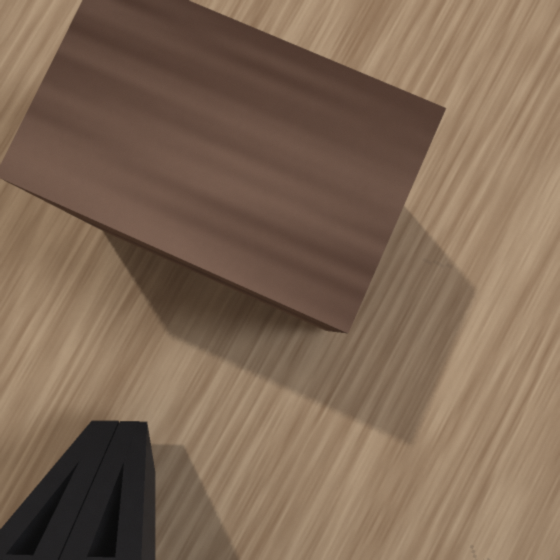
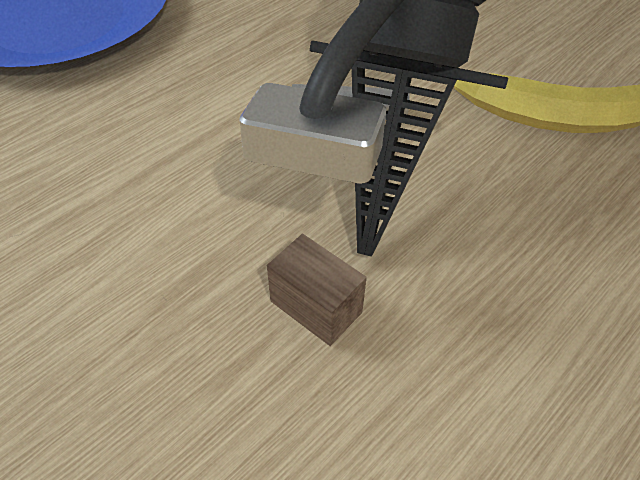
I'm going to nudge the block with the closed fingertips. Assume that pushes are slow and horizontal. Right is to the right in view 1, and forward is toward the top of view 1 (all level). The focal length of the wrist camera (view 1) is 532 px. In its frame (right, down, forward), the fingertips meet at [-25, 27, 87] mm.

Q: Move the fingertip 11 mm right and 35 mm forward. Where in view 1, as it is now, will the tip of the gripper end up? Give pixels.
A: [194, 233]

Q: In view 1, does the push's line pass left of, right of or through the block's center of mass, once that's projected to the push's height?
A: Left of it

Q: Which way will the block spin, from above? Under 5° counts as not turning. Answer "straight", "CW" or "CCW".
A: CW

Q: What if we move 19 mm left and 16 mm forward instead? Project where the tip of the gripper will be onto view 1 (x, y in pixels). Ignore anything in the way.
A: [15, 346]
